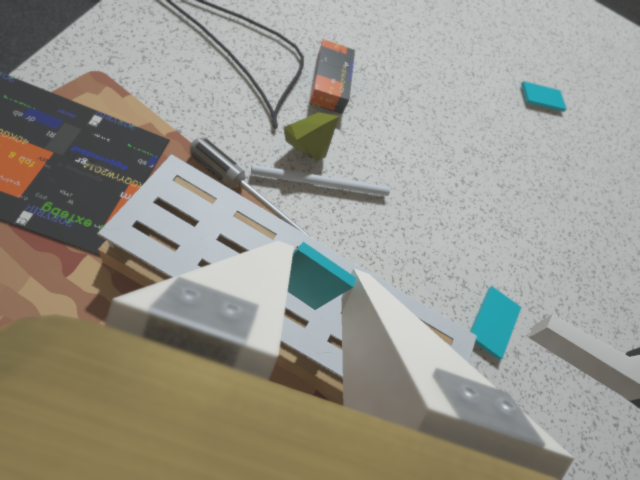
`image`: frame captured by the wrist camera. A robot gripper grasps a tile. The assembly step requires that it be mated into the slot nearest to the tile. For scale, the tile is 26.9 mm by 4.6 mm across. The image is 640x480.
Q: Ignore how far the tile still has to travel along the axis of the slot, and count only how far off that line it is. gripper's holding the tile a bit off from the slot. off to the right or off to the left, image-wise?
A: to the left

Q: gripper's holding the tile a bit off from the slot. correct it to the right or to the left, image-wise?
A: to the right

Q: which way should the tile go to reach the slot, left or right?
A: right

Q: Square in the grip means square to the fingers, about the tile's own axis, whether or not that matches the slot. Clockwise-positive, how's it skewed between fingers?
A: +12.4°

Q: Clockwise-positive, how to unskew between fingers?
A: -12.4°

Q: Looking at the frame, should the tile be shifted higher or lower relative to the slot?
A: Lower

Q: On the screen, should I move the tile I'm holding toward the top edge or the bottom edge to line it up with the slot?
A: bottom

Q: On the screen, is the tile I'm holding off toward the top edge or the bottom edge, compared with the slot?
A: top

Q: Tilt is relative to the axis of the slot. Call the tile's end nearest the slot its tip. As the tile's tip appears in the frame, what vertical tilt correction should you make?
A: Tip tilted down

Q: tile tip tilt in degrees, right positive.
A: -2.9

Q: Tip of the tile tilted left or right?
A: Left

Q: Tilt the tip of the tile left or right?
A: Right
